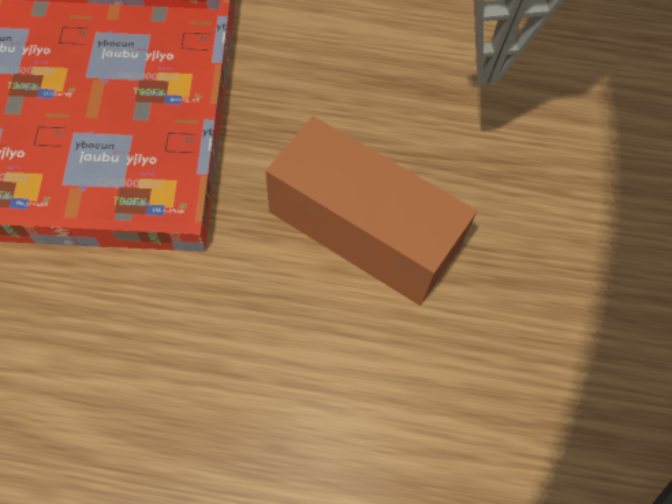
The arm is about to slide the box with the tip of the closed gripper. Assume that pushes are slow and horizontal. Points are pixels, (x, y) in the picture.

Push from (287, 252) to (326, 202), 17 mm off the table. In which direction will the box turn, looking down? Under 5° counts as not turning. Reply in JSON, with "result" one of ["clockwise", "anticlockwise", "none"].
{"result": "clockwise"}
